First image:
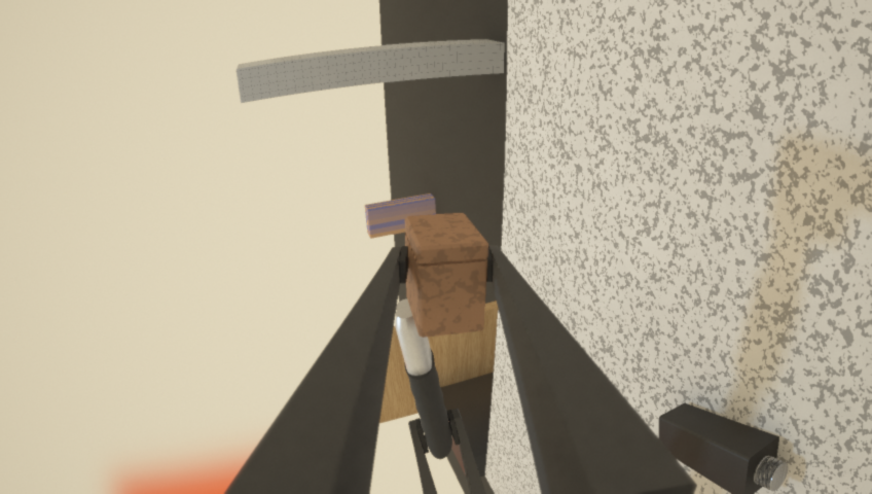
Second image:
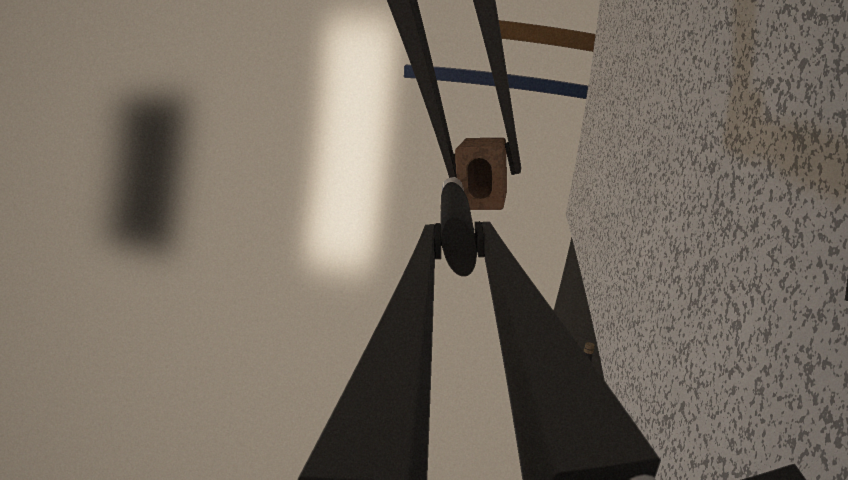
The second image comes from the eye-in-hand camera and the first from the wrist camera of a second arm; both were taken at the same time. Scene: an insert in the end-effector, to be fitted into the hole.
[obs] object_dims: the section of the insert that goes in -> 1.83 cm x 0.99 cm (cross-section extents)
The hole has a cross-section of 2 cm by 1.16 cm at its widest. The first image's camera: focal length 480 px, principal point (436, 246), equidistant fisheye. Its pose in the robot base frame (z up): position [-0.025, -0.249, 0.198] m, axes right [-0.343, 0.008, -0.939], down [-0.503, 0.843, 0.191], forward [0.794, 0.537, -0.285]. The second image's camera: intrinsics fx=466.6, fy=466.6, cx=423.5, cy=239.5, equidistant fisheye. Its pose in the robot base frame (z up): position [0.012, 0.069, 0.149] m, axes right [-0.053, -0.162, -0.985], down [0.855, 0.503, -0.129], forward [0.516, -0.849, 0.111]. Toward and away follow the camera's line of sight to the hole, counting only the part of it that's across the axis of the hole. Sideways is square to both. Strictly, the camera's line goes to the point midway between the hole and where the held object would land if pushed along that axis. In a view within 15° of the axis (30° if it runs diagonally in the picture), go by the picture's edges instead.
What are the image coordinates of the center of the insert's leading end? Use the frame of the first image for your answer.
(406, 308)
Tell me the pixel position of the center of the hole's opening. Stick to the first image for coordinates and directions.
(442, 312)
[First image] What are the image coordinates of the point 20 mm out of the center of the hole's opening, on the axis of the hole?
(442, 357)
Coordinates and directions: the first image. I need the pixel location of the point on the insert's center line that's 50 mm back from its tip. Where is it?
(430, 405)
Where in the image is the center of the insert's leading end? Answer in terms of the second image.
(454, 193)
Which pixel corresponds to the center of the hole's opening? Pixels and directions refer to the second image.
(479, 178)
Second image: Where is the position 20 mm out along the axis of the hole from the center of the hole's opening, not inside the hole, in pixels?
(474, 189)
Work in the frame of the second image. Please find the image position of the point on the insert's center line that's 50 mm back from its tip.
(457, 225)
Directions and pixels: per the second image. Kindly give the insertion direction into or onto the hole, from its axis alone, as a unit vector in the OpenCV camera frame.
[0.22, -0.35, 0.91]
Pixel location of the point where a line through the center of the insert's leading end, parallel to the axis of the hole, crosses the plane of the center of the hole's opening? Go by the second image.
(454, 193)
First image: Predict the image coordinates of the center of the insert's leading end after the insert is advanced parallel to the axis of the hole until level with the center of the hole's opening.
(406, 306)
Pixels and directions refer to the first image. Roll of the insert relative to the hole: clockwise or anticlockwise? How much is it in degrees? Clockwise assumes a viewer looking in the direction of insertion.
anticlockwise, 9.6 degrees
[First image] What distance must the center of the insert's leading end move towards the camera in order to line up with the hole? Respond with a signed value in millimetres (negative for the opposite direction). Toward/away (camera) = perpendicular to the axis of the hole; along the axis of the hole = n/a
4.8
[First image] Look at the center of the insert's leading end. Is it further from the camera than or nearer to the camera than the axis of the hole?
further
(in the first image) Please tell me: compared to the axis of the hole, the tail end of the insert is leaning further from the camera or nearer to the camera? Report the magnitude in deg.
further, 1.4 degrees
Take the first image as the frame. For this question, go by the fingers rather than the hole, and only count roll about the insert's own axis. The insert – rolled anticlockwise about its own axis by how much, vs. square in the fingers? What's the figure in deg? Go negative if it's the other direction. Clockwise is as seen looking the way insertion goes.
9.6
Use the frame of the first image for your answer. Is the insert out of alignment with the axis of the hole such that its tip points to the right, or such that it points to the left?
left
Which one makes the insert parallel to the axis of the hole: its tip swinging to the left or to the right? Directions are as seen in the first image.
right
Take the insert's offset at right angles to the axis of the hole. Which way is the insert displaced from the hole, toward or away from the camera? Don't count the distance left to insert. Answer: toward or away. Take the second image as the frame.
away
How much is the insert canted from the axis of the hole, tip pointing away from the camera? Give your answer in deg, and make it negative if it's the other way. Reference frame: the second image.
5.7
